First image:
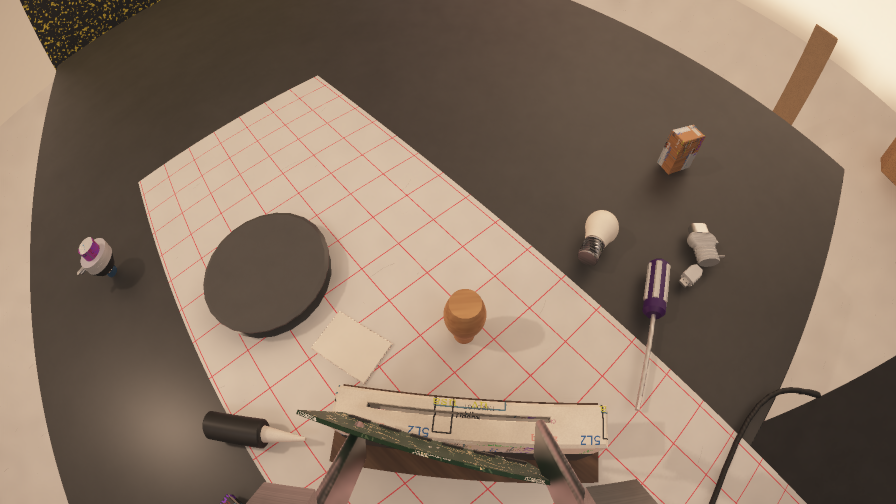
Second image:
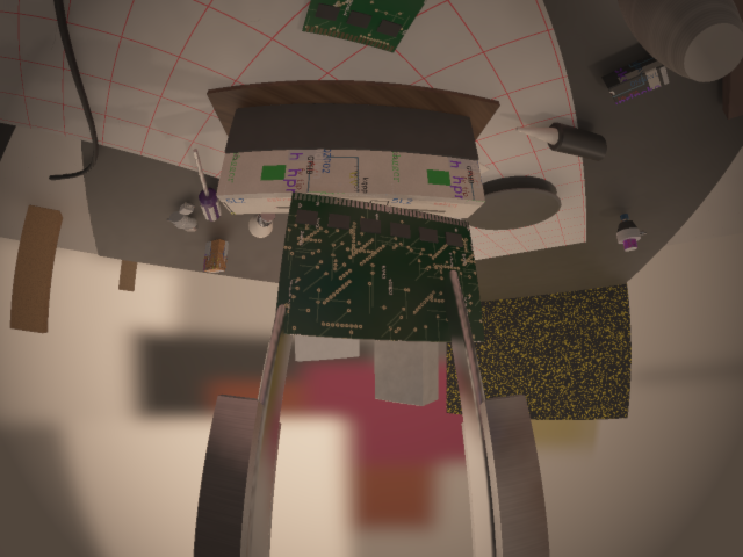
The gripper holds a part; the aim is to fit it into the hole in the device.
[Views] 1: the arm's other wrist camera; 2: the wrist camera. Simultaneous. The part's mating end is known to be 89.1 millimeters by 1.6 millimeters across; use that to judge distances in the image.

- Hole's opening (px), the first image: (458, 414)
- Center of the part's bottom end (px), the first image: (433, 441)
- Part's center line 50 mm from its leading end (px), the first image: (428, 451)
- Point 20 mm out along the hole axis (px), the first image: (458, 406)
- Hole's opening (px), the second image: (363, 208)
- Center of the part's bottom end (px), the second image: (387, 206)
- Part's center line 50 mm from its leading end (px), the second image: (390, 309)
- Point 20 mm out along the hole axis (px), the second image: (363, 244)
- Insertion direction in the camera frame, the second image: [-0.01, -0.98, 0.18]
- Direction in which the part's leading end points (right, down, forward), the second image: [0.00, -0.93, 0.37]
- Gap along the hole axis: 5 mm
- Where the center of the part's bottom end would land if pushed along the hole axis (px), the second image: (387, 196)
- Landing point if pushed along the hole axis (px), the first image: (434, 442)
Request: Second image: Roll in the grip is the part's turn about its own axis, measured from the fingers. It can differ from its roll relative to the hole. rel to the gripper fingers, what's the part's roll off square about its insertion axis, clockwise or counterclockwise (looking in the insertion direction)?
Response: clockwise
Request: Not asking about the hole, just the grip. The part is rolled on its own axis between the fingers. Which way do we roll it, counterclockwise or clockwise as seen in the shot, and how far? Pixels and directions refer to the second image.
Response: Counterclockwise, 16°
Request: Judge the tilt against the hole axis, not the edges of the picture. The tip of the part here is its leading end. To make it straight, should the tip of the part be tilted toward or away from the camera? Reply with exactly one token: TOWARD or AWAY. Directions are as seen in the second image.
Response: TOWARD
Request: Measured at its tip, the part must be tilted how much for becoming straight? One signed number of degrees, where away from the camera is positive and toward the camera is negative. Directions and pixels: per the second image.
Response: -11°
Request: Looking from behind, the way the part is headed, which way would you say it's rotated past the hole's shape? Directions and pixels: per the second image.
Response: Clockwise.
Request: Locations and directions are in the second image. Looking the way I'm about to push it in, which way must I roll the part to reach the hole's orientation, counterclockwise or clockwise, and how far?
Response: Counterclockwise, 10°.
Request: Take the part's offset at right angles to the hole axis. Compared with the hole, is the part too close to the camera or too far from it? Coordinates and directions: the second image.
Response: Too close
